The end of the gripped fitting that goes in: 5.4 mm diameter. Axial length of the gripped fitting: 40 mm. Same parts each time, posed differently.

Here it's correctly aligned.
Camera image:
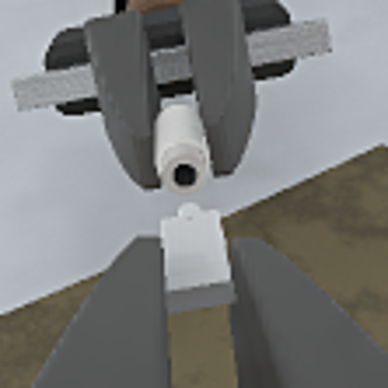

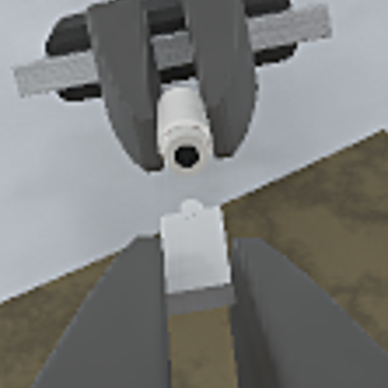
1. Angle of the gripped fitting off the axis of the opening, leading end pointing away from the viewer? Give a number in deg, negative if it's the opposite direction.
-2
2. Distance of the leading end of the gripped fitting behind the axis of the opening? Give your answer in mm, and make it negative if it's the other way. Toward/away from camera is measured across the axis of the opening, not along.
+3
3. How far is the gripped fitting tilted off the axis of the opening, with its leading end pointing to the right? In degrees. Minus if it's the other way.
+1
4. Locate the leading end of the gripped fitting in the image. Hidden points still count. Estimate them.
[191, 208]
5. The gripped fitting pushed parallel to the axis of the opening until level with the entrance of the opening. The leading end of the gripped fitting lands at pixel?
[185, 167]

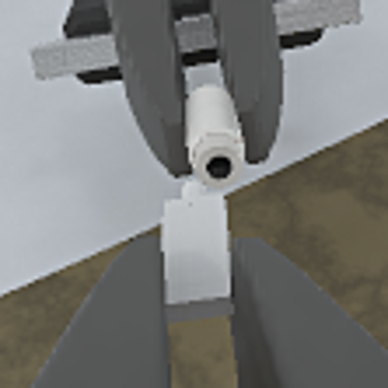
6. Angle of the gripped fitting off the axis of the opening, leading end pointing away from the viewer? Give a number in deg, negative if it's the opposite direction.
-8
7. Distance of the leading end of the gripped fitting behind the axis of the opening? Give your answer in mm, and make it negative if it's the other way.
-3
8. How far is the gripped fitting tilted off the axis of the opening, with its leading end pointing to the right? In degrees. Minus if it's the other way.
+2
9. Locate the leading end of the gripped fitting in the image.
[194, 188]
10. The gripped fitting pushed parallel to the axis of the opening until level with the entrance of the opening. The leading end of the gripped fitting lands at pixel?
[191, 159]

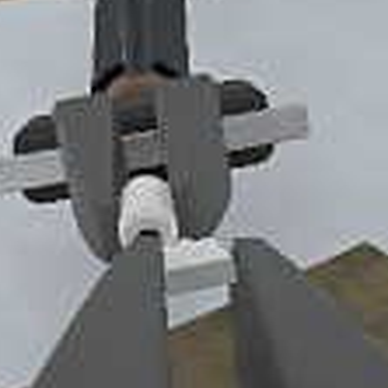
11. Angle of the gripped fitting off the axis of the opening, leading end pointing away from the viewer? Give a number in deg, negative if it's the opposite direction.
+10
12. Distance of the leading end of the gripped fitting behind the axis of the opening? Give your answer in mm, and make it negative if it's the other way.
+2
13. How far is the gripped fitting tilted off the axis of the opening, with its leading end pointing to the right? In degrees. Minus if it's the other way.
-2
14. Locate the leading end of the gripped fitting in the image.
[184, 249]
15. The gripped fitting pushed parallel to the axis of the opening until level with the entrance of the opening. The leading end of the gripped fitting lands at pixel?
[183, 245]

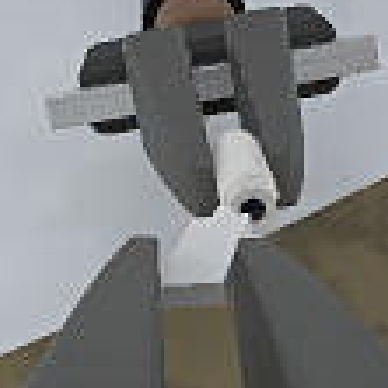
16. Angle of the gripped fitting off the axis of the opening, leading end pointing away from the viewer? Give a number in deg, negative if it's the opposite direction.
+5
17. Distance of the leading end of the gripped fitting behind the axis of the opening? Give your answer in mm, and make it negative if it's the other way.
-4
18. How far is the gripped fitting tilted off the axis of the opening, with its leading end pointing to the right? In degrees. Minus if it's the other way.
+14
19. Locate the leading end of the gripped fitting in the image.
[226, 215]
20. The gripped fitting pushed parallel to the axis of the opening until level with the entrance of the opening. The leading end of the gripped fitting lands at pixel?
[223, 201]

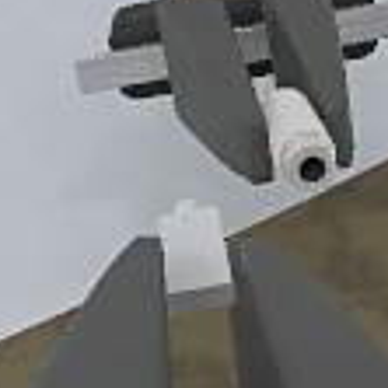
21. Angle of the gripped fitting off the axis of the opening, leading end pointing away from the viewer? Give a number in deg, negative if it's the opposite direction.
-1
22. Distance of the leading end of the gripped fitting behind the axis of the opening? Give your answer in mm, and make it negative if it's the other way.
0
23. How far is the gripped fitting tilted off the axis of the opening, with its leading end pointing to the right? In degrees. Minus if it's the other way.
-1
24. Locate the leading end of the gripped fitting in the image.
[187, 208]
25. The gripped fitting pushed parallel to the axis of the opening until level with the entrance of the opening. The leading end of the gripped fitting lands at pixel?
[187, 207]

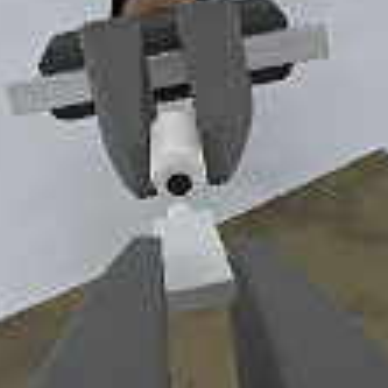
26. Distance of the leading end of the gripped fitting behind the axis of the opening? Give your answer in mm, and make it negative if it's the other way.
-1
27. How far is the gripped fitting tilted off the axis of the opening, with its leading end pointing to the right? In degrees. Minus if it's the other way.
-4
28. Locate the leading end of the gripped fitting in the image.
[178, 212]
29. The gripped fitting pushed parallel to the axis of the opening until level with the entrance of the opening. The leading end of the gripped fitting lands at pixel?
[176, 181]

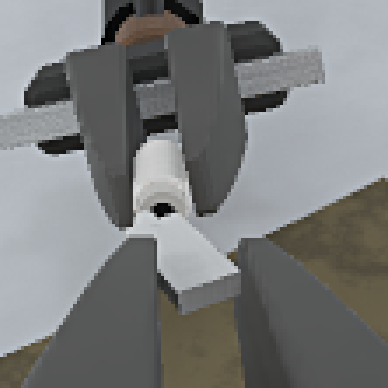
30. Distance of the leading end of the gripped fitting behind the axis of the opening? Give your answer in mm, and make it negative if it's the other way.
-1
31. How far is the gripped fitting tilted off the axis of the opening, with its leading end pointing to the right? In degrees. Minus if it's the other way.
-19
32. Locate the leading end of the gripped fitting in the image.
[143, 220]
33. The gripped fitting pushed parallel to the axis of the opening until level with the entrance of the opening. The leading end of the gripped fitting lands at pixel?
[143, 210]
